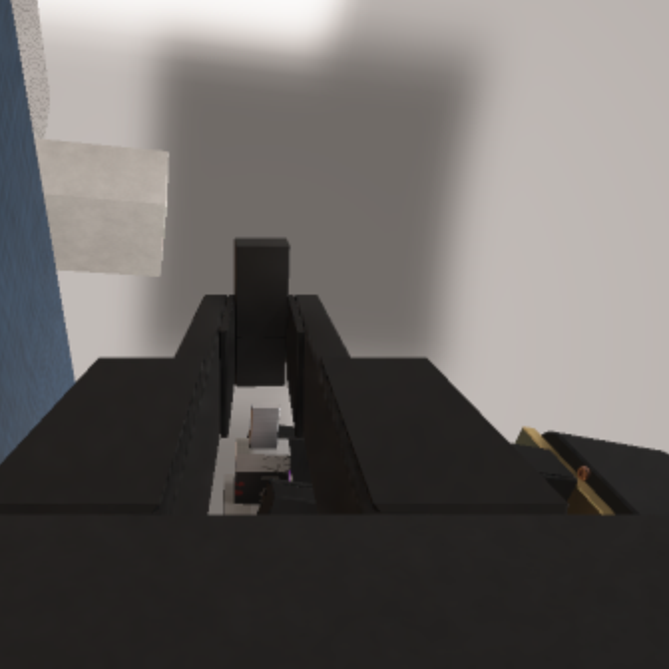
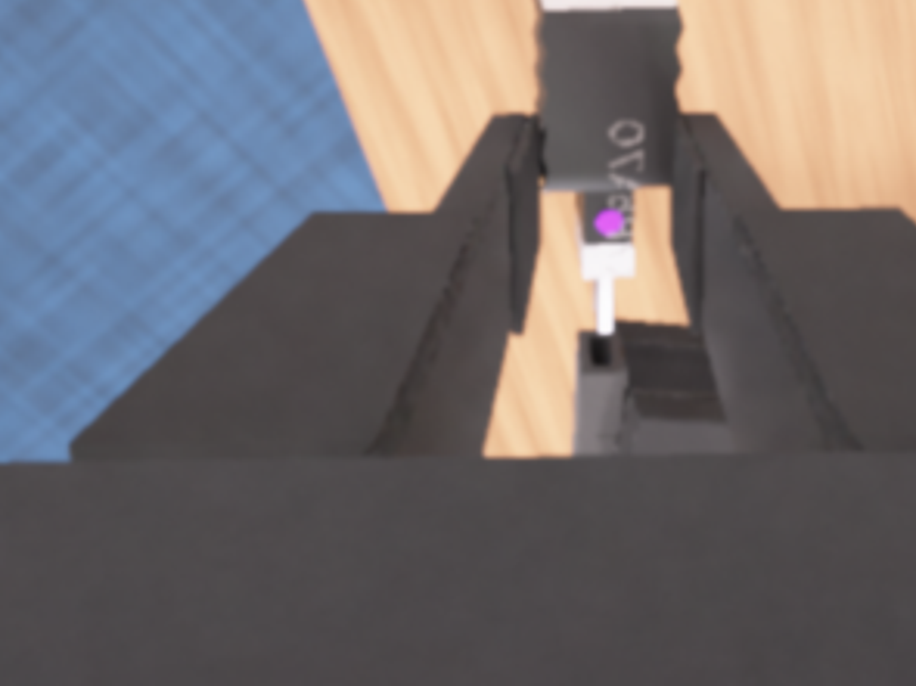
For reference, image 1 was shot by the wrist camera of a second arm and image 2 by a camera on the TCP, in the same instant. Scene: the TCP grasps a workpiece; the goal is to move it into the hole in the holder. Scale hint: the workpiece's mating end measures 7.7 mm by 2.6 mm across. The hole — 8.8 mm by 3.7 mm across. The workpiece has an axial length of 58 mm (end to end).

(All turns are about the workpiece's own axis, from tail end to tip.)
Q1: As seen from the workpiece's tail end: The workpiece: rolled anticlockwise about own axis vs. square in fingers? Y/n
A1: Yes
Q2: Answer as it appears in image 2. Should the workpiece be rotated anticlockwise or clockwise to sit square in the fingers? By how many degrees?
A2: Clockwise, 6.5°
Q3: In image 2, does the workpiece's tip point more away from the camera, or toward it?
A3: Away
